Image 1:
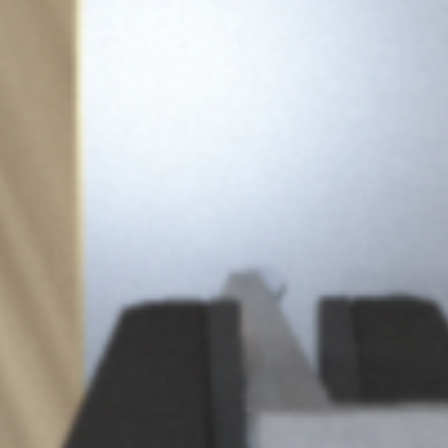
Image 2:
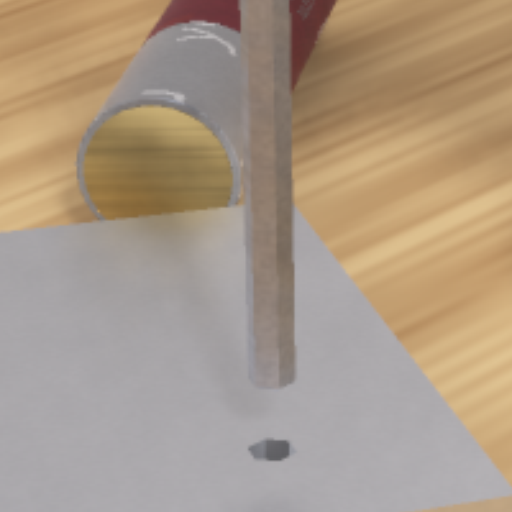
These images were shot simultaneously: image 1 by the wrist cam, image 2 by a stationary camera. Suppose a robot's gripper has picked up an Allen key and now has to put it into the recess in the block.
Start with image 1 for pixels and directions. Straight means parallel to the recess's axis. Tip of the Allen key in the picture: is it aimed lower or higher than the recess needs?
lower
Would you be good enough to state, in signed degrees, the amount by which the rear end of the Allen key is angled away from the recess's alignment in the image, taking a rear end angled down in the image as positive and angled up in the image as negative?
-2°
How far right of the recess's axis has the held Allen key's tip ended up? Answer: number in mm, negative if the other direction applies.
-2
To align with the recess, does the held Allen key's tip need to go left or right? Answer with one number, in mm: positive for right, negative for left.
+2
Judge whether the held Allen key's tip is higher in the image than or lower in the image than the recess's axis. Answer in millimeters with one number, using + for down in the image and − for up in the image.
-1
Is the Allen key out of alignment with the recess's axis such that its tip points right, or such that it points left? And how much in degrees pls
0 degrees
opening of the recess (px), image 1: [260, 288]
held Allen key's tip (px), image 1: [245, 293]
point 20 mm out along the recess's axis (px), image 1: [274, 323]
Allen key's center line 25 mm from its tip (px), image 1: [260, 331]
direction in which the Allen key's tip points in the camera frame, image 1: [0.04, 0.07, 1.00]
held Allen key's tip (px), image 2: [271, 381]
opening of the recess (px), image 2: [272, 449]
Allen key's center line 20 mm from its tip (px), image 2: [267, 167]
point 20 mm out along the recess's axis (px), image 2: [274, 241]
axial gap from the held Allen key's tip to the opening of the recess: 8 mm
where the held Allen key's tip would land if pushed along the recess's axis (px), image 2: [271, 458]
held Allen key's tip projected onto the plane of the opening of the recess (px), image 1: [241, 281]
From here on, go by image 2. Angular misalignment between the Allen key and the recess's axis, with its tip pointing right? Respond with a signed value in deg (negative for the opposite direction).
+1
